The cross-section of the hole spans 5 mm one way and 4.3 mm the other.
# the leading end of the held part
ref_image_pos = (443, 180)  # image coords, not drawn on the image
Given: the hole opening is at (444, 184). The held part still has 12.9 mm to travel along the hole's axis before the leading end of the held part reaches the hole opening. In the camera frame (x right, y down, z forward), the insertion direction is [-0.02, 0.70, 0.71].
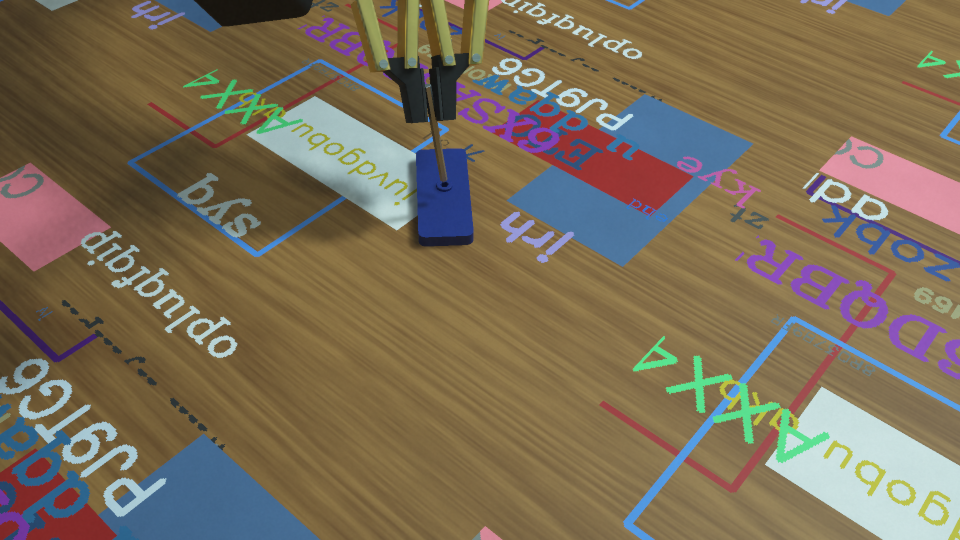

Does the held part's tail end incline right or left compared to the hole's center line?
left
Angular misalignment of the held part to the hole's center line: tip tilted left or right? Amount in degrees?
right, 8°
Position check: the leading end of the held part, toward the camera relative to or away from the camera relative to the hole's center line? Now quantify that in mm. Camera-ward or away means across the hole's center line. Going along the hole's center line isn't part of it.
toward, 11.8 mm
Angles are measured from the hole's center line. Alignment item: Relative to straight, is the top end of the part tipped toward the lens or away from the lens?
The top end is tipped 5° away from the lens.
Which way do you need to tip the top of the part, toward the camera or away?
toward
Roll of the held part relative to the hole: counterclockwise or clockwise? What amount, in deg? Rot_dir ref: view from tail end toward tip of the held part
Unclear from this view: somewhere between 2° counterclockwise and 52° counterclockwise. A closer look or another angle would help.
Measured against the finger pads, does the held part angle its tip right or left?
right
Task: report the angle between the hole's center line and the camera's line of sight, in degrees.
50°
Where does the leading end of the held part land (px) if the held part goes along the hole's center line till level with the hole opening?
(444, 197)
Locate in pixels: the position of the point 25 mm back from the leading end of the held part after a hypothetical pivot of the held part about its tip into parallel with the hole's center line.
(443, 145)
